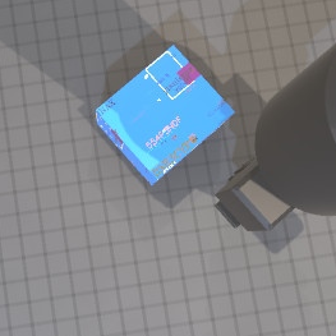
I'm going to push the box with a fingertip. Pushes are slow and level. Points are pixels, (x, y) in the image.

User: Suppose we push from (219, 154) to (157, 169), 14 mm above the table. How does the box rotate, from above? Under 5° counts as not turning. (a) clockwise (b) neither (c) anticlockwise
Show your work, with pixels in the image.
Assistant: In the image, it goes mostly left.
The center of mass is at (162, 118).
The push's line passes below the center of mass.
Pushing left, below the center of mass, turns it clockwise.
Answer: a
